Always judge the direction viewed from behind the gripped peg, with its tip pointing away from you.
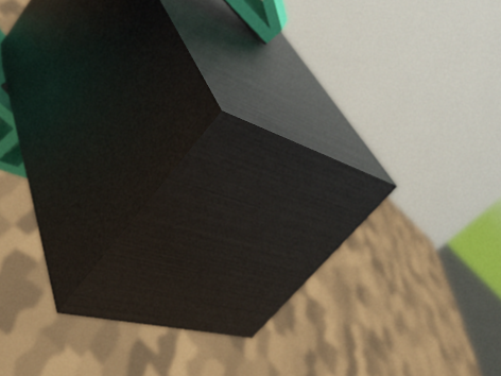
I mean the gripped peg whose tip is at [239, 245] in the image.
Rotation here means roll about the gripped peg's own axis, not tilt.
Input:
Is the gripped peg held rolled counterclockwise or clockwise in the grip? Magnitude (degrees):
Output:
7° clockwise
